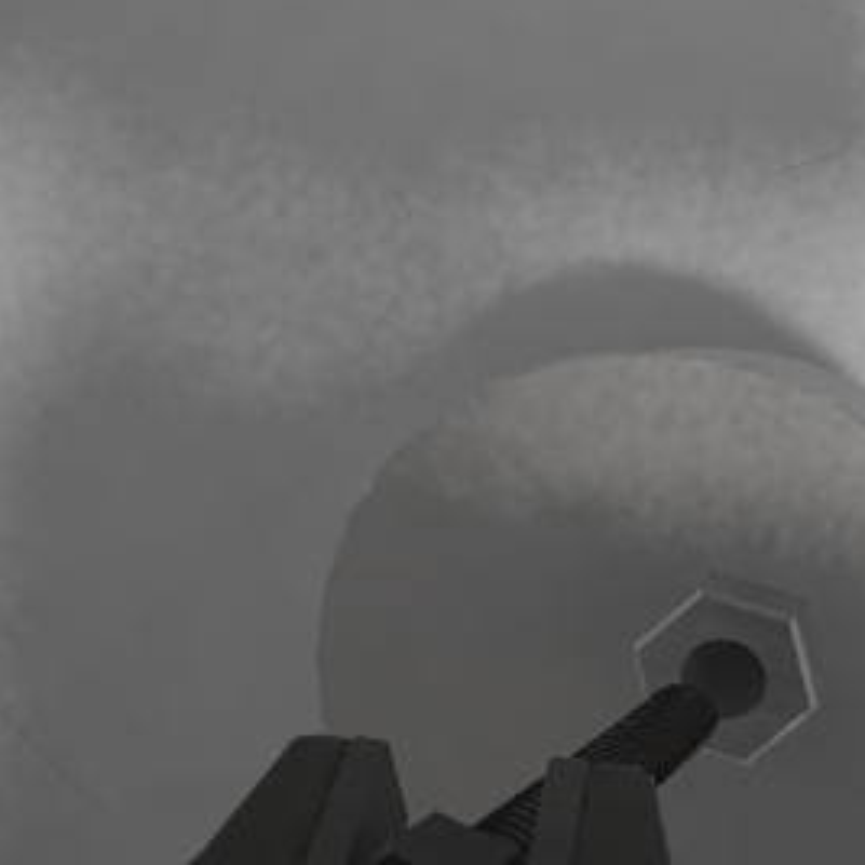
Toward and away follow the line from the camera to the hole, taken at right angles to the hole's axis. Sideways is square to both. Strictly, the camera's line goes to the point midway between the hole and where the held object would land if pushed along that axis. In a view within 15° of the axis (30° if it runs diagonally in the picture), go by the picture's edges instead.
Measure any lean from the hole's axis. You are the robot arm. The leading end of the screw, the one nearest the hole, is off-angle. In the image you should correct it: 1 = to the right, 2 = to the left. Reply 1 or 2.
2
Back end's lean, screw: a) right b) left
b
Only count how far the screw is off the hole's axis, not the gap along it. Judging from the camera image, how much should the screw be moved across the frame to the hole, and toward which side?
1 mm toward the right
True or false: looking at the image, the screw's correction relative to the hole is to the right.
True
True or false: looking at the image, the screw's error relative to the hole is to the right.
False
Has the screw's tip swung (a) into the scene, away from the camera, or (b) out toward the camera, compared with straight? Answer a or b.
b
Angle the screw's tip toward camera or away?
away
